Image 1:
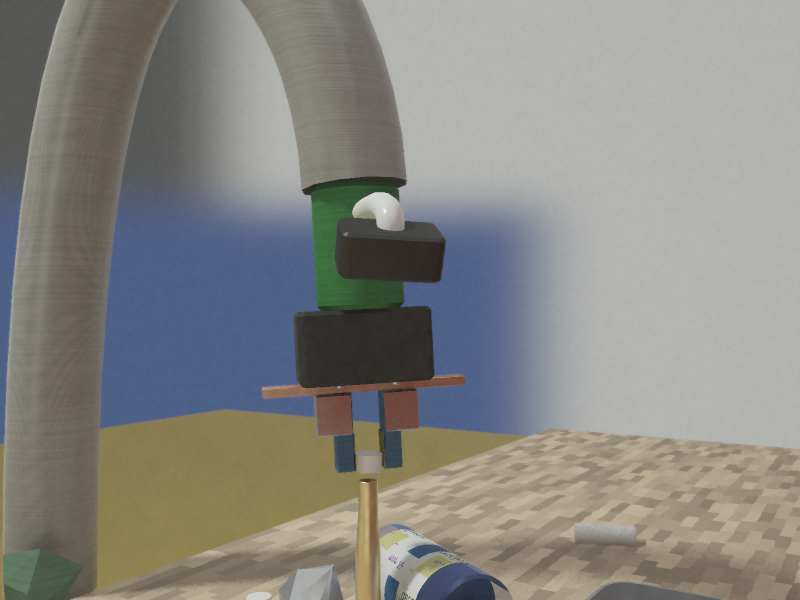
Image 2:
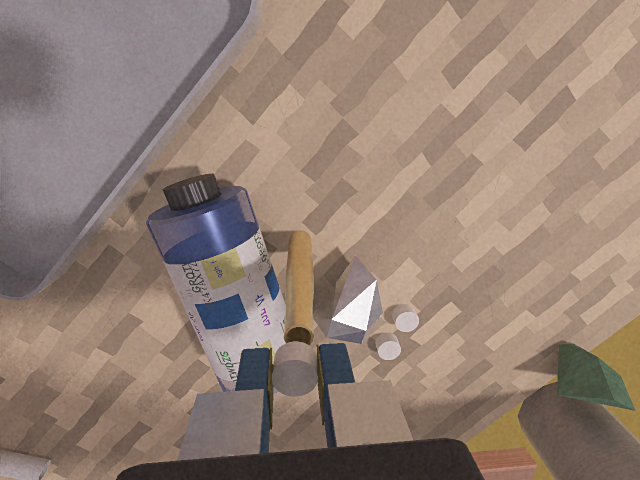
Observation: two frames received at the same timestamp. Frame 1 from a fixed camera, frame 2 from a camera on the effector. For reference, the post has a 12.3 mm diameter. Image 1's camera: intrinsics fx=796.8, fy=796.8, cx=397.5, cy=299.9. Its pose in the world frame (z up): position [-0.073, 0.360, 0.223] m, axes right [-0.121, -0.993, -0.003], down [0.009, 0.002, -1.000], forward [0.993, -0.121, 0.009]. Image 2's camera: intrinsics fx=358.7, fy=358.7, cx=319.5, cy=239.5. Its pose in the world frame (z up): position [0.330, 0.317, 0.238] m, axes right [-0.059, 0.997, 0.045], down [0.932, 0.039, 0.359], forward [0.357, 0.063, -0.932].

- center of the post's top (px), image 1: (367, 480)
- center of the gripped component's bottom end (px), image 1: (368, 471)
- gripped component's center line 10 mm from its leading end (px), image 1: (368, 455)
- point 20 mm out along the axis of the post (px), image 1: (367, 447)
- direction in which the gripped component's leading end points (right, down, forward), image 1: [-0.02, 1.00, -0.01]
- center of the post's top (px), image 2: (298, 337)
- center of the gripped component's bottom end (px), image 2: (295, 359)
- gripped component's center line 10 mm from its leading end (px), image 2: (294, 376)
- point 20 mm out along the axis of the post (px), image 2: (298, 371)
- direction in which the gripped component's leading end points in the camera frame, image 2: [-0.03, -0.36, 0.93]
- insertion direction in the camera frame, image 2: [-0.05, -0.36, 0.93]
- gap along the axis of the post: 4.1 mm
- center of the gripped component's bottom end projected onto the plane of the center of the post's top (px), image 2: (295, 352)
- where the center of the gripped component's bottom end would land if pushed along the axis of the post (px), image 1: (368, 477)
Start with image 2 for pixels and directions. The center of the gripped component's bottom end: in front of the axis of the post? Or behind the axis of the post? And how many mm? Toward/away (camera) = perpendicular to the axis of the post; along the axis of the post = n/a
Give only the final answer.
behind, 7.5 mm
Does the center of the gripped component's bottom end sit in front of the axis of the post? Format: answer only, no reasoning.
no
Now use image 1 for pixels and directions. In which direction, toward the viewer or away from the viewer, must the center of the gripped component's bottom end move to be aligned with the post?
toward
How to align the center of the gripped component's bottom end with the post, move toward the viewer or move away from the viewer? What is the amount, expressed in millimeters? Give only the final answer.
toward, 7.5 mm
